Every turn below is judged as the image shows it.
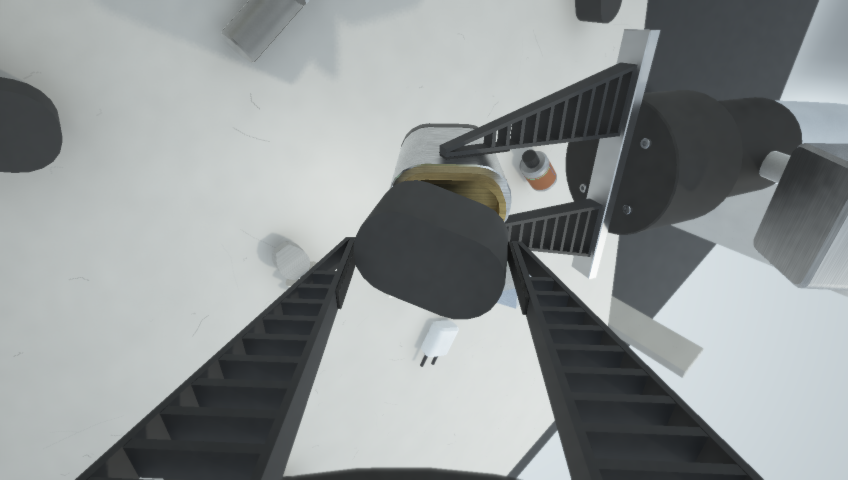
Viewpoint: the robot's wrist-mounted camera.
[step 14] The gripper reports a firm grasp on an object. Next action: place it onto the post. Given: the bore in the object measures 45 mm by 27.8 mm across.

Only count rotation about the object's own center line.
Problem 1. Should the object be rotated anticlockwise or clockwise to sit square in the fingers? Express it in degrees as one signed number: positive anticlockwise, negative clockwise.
+17
